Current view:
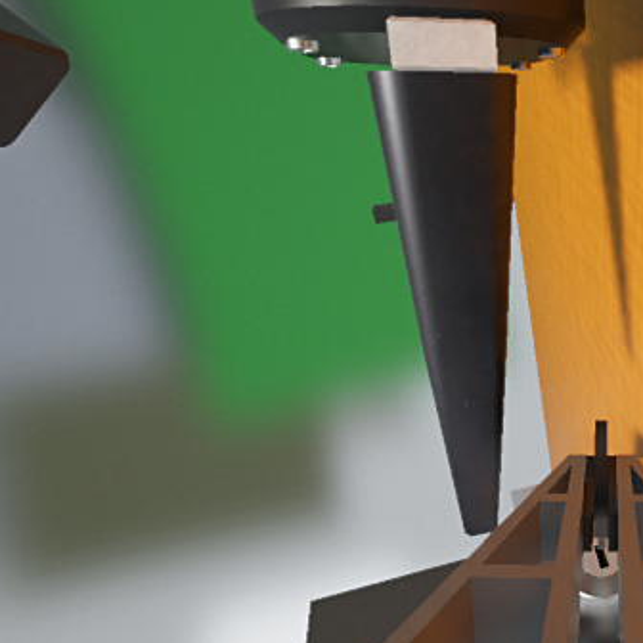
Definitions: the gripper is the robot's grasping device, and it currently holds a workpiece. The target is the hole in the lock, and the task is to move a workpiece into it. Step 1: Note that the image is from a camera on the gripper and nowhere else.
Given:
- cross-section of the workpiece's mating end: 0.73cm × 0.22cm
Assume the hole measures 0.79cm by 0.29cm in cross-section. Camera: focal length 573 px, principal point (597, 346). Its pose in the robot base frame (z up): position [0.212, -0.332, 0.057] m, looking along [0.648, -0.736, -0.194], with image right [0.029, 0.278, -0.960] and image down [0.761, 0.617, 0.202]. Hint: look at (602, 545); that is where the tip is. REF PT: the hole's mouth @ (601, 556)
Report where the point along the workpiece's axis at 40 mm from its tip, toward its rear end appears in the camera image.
(601, 458)
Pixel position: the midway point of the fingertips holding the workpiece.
(601, 470)
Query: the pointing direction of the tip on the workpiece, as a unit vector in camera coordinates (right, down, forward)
[0.01, 0.76, 0.64]
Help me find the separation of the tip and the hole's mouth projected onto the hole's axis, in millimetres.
10.6 mm
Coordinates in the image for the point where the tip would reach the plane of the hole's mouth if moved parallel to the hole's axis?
(602, 564)
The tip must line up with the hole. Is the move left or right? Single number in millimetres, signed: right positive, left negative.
-0.3
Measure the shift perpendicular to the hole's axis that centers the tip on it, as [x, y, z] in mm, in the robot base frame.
[0.0, -2.7, -0.4]
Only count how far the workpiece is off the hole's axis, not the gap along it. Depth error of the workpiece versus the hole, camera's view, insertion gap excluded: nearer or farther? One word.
nearer
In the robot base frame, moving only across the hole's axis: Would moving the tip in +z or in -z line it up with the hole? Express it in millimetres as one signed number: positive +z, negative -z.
-0.4
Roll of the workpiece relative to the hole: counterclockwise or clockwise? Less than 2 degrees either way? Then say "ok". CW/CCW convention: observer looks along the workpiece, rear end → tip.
Clockwise
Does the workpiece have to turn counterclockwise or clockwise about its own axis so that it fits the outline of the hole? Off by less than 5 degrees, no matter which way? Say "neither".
Counterclockwise
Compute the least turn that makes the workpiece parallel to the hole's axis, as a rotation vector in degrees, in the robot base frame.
[0, 1, 0]
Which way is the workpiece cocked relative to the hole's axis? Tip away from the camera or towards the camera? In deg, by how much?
0 degrees
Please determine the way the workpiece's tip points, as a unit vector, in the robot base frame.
[1.00, 0.00, 0.02]
